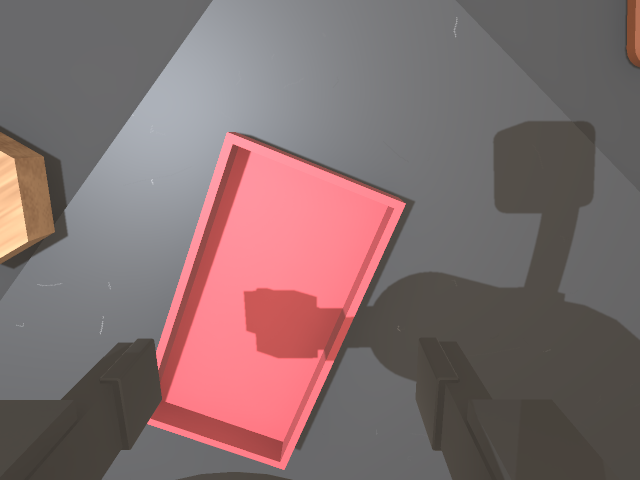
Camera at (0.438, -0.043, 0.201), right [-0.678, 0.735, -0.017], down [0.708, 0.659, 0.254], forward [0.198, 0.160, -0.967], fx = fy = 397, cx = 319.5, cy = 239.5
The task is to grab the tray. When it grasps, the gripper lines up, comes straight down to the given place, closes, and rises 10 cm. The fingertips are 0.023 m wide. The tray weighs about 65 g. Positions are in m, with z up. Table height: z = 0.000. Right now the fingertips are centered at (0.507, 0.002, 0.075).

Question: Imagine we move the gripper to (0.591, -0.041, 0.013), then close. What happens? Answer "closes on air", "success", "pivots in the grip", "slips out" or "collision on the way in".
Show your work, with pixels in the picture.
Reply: Open fingertips: (50, 355) and (221, 354)
Their height above the table: 0.013 m
Way in: clear.
The fingers overlap it by 0.006 m from their tips.
Width at the pads: 0.015 m
Once gripped, the pads press on it head-on.
Weight: about 65 g
Center of mass: (263, 309), 0.059 m horizontally from the middle of where it's gripped
The pads can hold that.
Answer: success

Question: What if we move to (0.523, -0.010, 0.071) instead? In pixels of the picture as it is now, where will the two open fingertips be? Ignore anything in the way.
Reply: (115, 371) and (363, 370)

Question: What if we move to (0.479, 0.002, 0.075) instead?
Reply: (207, 317) and (476, 316)

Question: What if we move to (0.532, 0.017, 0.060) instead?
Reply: (168, 408) and (391, 408)

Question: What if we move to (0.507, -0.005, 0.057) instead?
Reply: (164, 334) and (395, 333)

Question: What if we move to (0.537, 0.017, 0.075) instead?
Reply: (146, 443) and (389, 444)

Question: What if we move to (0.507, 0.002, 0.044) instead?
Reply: (187, 329) and (401, 328)

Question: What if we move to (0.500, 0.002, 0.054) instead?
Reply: (190, 329) and (418, 328)

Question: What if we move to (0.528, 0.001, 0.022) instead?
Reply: (177, 334) and (363, 334)
